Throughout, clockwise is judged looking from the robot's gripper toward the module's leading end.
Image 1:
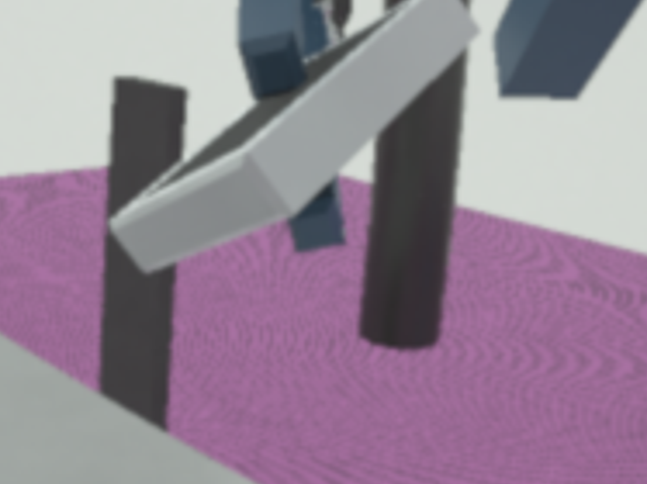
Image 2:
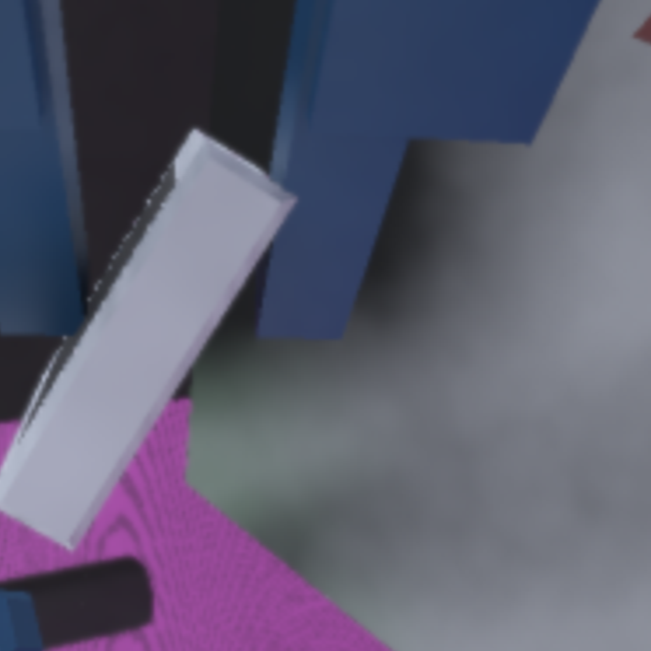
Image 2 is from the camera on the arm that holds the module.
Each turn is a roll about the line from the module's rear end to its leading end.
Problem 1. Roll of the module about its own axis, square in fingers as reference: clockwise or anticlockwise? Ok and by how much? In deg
Clockwise, 31 degrees

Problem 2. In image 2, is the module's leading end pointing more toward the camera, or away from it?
Away

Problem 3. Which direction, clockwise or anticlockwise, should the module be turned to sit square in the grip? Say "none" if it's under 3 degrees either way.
Anticlockwise
